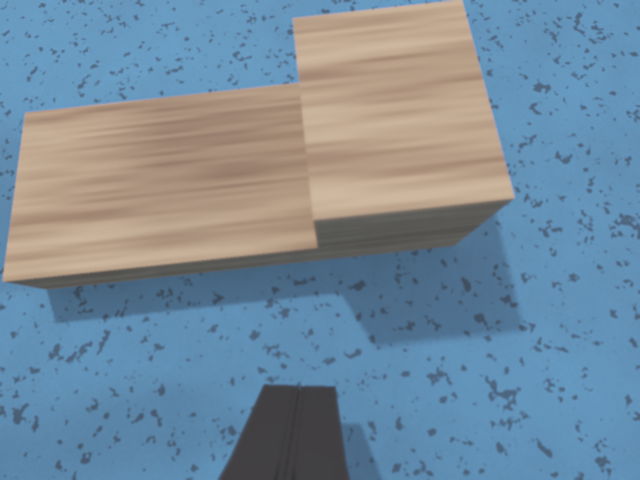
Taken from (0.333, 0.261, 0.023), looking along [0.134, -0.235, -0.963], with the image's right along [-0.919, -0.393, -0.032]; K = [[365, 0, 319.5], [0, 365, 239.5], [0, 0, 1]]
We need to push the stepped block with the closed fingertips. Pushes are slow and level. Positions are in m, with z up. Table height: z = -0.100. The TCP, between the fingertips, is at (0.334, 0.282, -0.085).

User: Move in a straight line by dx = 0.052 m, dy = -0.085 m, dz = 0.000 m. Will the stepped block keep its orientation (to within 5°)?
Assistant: No.

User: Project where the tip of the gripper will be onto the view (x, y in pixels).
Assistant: (262, 101)

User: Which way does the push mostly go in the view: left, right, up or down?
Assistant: up

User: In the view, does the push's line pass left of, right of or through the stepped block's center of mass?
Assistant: Left of it

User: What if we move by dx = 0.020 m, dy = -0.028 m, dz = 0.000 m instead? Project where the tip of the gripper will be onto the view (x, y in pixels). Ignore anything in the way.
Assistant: (275, 287)

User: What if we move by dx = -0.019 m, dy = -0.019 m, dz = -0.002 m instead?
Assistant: (389, 375)

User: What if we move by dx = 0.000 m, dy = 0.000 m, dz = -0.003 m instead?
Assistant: (300, 411)
